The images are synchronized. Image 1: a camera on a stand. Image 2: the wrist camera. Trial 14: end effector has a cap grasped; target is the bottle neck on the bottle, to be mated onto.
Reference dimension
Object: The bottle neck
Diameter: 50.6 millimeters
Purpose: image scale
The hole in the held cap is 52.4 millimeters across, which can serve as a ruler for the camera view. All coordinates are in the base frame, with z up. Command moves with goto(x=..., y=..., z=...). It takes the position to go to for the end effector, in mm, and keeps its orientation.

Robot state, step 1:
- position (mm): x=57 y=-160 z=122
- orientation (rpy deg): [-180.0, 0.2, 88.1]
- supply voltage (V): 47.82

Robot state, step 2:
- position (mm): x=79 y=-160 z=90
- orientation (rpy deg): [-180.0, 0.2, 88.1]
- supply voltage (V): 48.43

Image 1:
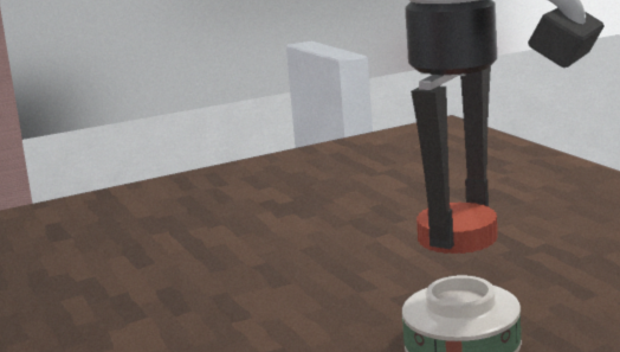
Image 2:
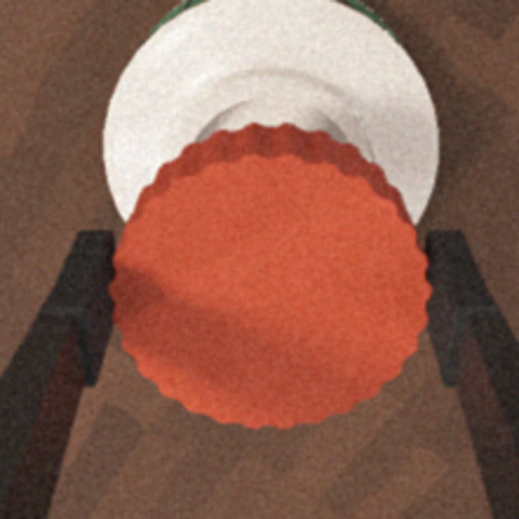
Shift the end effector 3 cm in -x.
goto(x=49, y=-160, z=90)

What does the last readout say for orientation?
[-180.0, 0.2, 88.1]

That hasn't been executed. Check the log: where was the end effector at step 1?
x=57 y=-160 z=122
